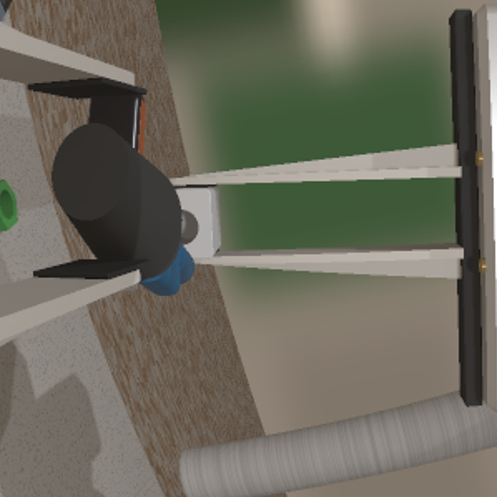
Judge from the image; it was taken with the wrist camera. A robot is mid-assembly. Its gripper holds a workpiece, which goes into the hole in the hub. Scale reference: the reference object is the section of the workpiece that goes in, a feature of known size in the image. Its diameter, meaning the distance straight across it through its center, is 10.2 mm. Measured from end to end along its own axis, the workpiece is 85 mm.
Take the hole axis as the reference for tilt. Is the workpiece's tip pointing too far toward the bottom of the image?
Yes

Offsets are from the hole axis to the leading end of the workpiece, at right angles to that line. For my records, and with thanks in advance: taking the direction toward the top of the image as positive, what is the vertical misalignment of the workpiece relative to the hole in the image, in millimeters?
-10 mm
